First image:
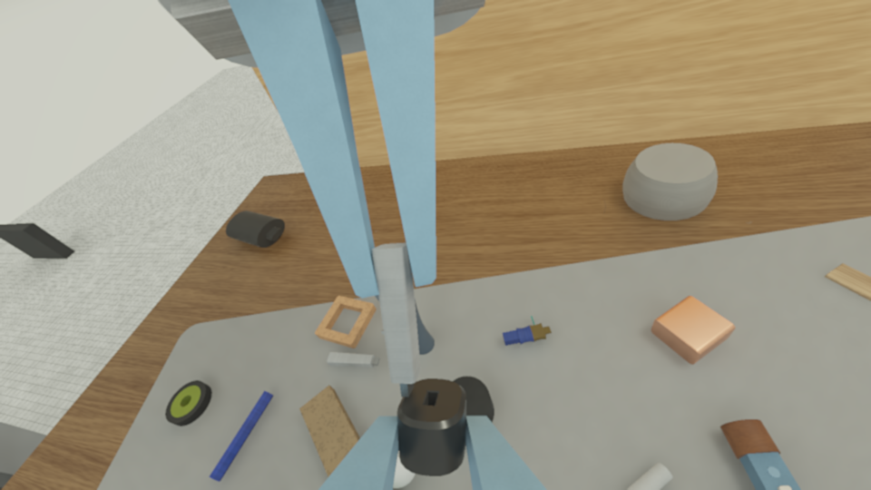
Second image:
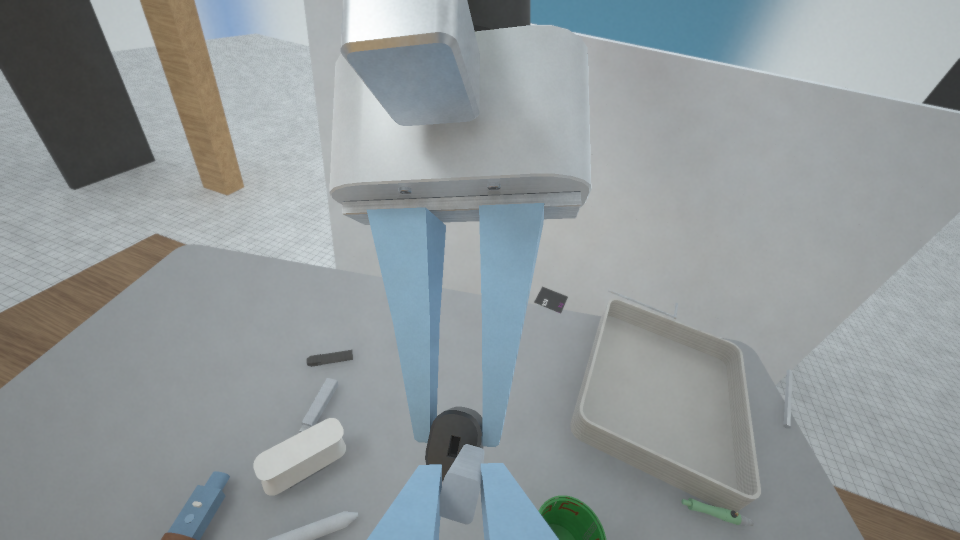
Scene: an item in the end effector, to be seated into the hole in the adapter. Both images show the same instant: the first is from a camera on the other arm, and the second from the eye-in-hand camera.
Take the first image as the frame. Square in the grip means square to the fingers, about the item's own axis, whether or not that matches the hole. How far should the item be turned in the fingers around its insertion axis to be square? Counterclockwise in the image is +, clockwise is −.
15.1°
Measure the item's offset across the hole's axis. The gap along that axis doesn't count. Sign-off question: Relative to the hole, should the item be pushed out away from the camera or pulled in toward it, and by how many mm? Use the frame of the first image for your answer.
In toward the camera, 2.8 mm
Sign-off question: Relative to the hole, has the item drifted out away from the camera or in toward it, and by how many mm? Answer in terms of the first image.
Out away from the camera, 2.8 mm
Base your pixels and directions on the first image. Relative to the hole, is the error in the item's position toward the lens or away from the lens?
Away from the lens
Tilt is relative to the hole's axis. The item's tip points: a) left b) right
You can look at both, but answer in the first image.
b
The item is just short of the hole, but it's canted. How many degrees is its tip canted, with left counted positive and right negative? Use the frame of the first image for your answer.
-3.8°
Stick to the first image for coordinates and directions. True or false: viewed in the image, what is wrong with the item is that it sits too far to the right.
False
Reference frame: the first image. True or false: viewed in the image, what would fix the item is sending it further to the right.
True
